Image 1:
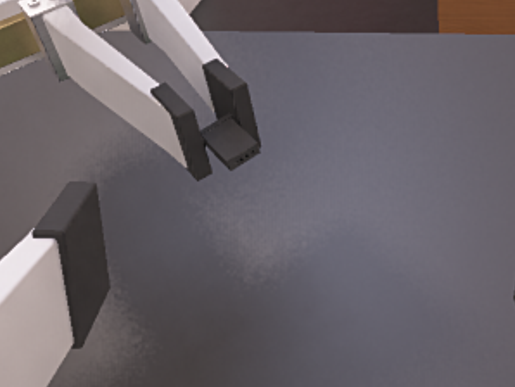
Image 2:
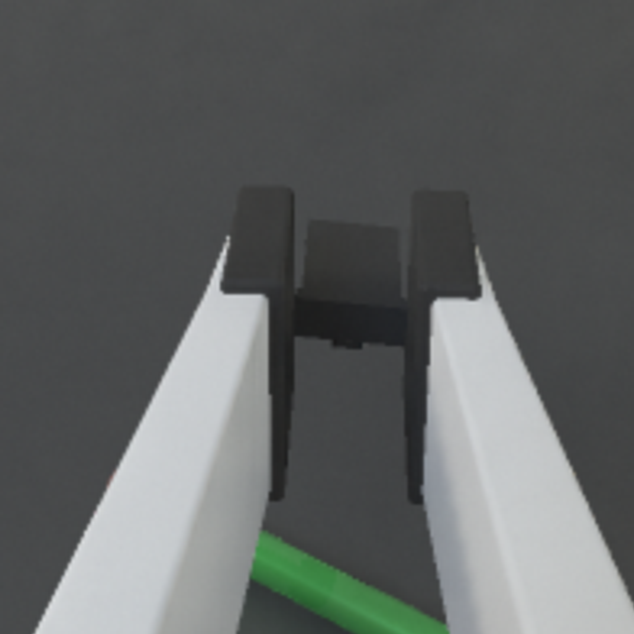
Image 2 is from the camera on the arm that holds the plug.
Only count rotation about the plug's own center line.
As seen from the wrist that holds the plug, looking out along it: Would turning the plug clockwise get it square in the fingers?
no
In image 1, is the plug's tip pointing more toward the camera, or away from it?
toward
